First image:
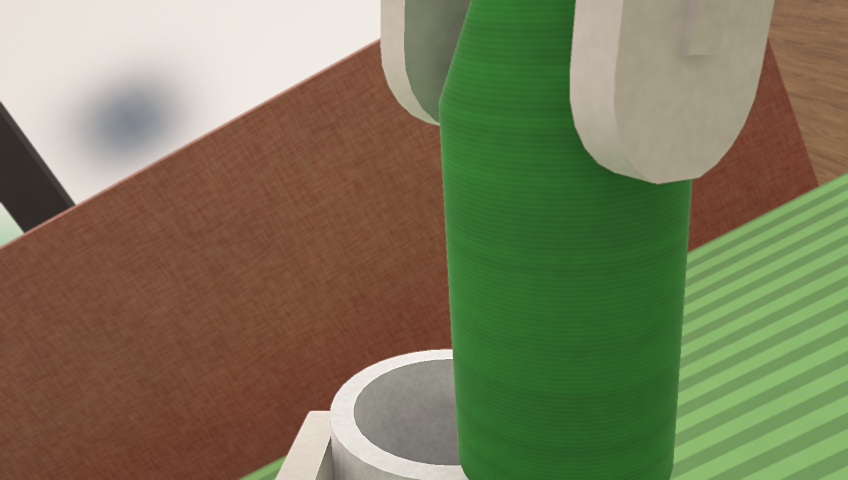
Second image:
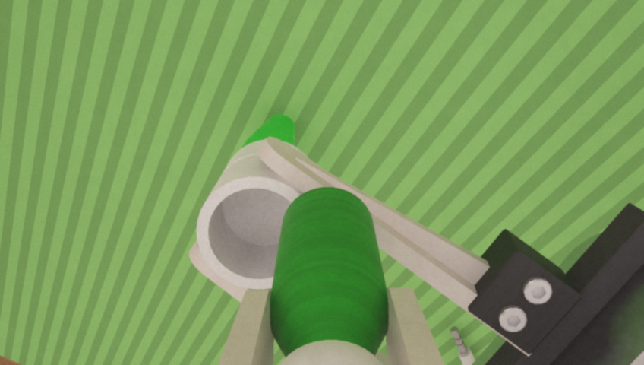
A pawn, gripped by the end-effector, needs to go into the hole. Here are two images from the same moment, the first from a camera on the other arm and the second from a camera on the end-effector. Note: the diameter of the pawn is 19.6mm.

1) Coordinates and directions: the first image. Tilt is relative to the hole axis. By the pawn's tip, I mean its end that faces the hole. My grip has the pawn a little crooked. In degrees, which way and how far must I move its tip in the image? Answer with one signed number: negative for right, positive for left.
2.4°

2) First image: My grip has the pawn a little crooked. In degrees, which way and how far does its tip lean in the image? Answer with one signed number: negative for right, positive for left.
-2.4°

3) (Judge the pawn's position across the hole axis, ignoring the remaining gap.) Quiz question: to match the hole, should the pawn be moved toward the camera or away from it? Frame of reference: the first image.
Away from it

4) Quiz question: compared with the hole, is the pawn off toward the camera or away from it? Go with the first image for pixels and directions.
Toward it

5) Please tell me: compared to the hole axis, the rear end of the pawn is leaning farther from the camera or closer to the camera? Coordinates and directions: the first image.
closer

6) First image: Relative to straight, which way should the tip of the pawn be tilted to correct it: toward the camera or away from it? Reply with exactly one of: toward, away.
toward
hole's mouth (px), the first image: (451, 406)
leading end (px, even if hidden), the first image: (563, 452)
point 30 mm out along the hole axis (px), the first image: (449, 133)
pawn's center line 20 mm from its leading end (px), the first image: (563, 255)
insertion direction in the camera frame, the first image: [0.02, 0.94, 0.34]
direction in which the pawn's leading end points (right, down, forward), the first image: [0.06, 0.93, 0.37]
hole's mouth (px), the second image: (256, 234)
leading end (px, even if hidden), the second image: (327, 229)
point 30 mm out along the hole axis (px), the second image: (237, 300)
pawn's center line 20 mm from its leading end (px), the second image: (328, 275)
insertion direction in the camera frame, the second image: [0.00, -0.29, 0.96]
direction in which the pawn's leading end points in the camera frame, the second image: [0.00, -0.34, 0.94]
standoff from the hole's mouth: 2.1 mm
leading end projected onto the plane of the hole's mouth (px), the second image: (327, 225)
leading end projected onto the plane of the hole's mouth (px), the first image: (562, 471)
